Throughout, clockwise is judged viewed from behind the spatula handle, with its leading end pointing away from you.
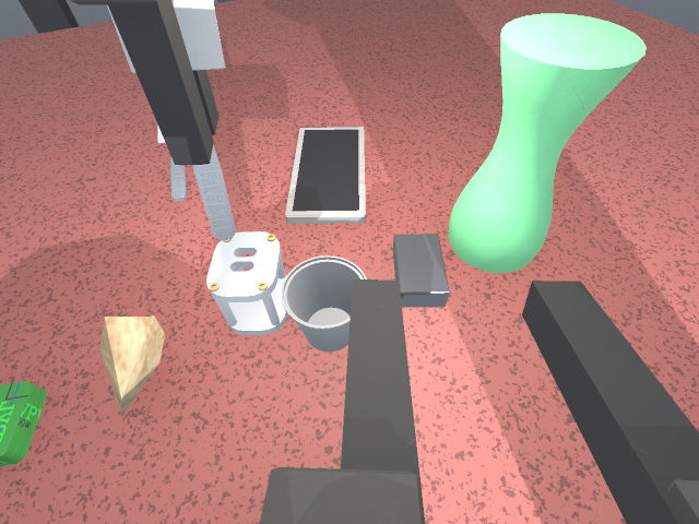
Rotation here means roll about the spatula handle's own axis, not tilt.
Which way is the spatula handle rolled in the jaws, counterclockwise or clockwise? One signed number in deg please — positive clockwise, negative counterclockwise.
-10
